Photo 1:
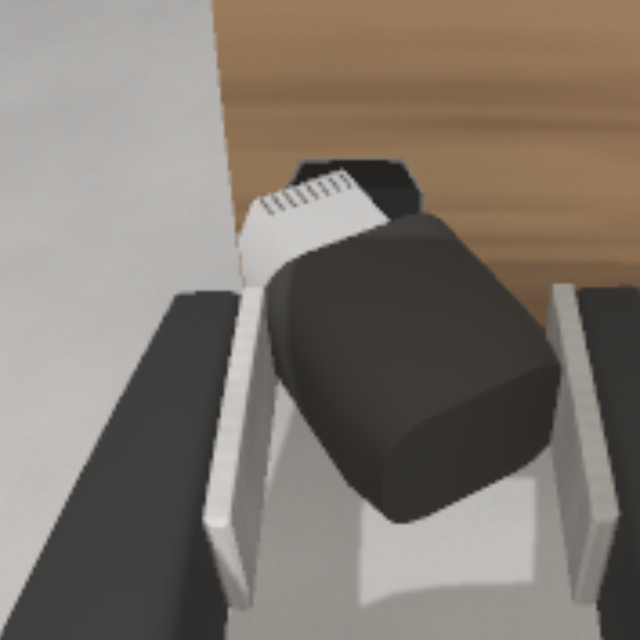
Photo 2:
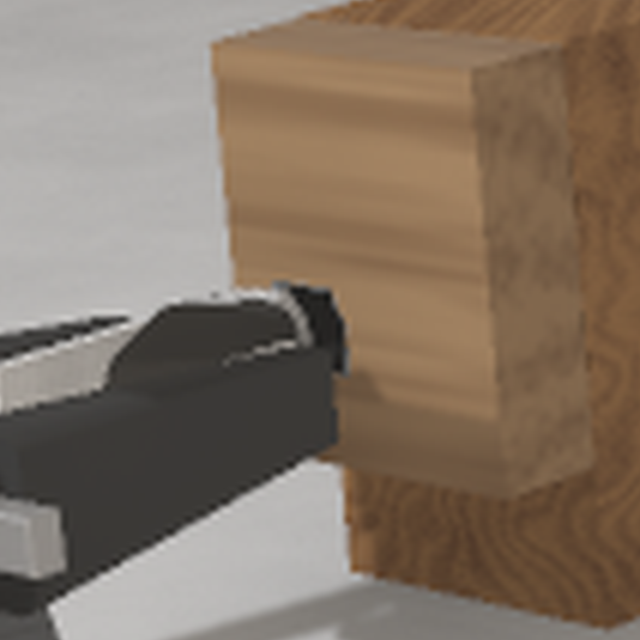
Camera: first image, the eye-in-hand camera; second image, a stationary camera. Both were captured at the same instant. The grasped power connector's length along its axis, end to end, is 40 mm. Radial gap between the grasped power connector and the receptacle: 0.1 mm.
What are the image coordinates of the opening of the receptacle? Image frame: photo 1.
(353, 202)
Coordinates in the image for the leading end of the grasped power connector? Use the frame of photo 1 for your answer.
(301, 223)
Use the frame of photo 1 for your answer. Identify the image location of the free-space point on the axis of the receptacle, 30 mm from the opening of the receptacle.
(343, 367)
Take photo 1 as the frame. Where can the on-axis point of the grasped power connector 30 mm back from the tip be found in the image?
(425, 382)
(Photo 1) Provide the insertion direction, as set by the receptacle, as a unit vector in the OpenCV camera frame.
[-0.02, -0.65, 0.76]
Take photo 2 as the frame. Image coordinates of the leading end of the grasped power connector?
(255, 329)
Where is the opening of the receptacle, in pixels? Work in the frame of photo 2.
(305, 327)
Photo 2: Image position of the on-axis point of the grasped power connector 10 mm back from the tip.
(235, 349)
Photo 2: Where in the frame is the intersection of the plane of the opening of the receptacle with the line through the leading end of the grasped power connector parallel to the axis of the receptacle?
(277, 321)
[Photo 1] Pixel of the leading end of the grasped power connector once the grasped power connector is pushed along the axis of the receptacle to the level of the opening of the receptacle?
(304, 202)
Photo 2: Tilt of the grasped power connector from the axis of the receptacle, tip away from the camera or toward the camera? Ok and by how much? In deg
Away, 28 deg
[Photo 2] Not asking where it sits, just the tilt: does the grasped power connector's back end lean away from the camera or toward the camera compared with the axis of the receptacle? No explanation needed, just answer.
Toward
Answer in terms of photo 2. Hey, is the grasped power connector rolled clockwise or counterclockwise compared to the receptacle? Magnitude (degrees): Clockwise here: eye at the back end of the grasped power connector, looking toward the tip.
Counterclockwise, 1 deg
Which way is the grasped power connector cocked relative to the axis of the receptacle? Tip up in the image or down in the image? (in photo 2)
Up
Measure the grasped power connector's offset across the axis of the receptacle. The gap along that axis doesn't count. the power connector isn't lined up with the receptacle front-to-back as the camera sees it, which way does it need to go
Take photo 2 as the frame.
forward, toward the camera
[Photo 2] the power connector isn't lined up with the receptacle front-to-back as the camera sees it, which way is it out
back, away from the camera
